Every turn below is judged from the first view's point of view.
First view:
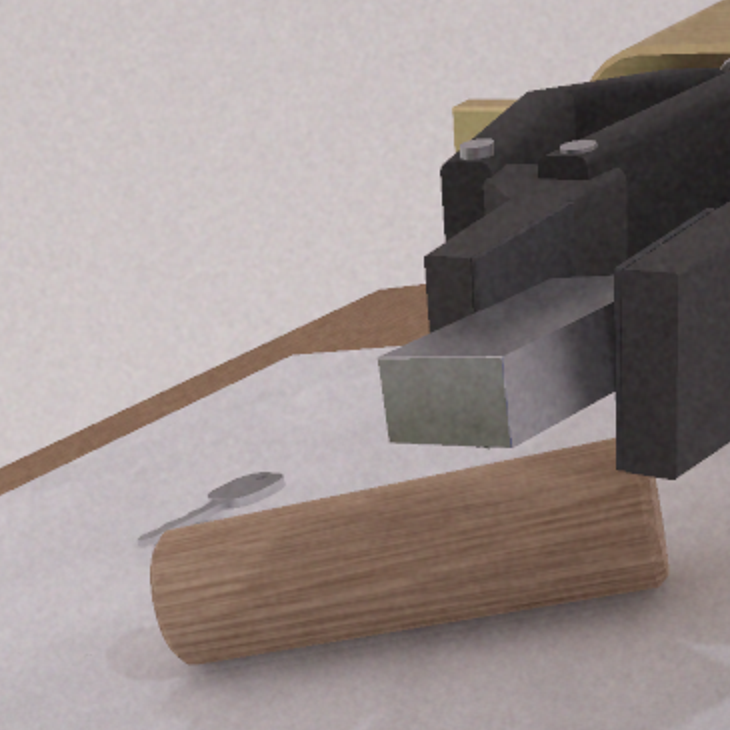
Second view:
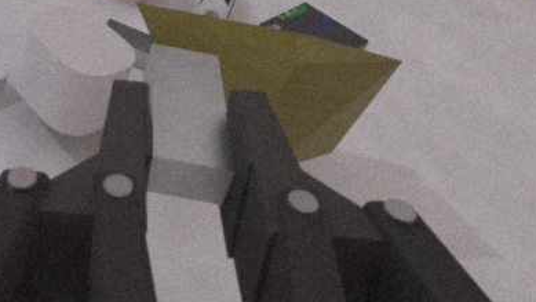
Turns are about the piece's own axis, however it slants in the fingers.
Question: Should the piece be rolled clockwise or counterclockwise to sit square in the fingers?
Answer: clockwise
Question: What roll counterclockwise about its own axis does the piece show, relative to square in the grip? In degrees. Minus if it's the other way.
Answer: +7
